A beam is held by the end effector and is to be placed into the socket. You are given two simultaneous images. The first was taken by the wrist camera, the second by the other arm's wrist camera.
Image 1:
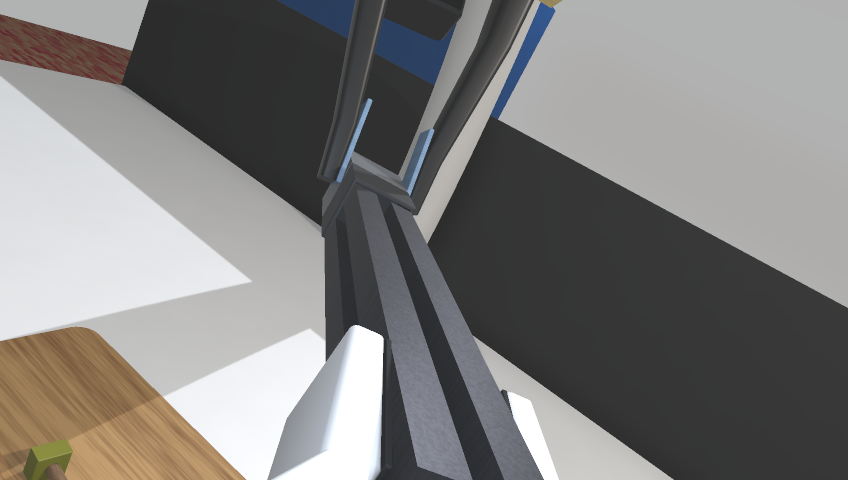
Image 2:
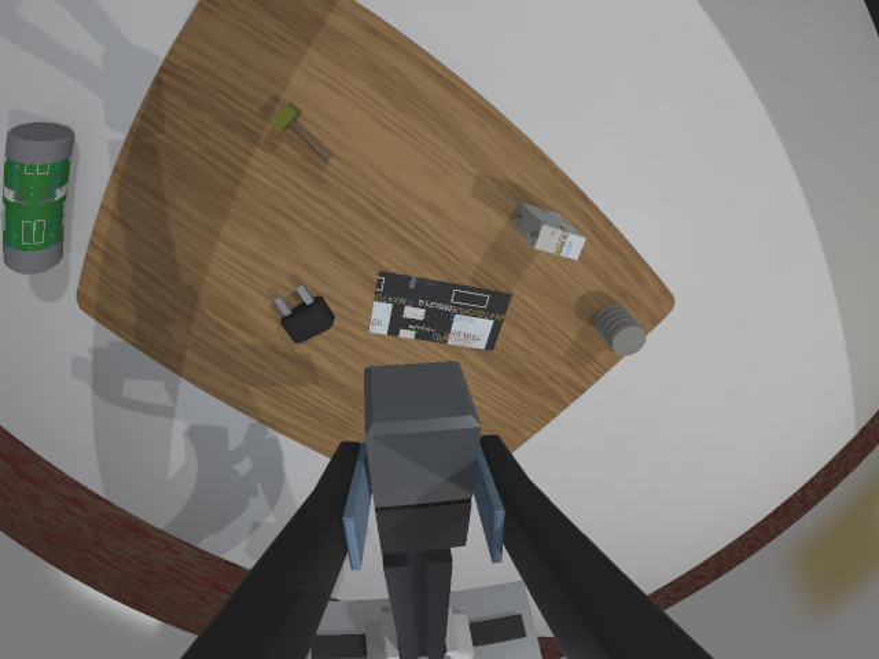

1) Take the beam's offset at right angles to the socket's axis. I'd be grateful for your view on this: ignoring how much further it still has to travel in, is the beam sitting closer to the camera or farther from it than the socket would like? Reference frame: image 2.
closer
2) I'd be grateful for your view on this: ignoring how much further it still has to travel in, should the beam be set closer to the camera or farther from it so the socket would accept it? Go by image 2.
farther
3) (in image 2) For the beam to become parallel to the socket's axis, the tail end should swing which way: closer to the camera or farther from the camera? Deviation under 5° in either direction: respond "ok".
ok
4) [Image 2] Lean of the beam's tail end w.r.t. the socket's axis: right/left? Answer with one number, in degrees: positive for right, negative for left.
1
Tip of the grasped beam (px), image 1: [368, 225]
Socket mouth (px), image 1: [369, 222]
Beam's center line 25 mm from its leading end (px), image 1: [375, 254]
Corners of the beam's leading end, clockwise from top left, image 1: [355, 183], [411, 212], [380, 264], [324, 238]
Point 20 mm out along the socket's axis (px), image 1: [373, 244]
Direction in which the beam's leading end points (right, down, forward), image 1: [-0.17, -0.34, 0.92]
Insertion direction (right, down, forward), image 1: [-0.16, -0.34, 0.93]
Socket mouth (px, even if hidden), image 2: [419, 518]
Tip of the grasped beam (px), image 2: [414, 536]
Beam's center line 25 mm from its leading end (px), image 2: [416, 573]
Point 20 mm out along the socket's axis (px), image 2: [419, 552]
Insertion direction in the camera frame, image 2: [0.02, -0.87, -0.50]
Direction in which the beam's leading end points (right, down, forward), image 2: [0.02, -0.87, -0.50]
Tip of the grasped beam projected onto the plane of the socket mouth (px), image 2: [413, 522]
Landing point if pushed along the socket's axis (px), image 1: [366, 217]
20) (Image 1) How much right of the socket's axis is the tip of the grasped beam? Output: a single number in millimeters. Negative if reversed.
-0.5
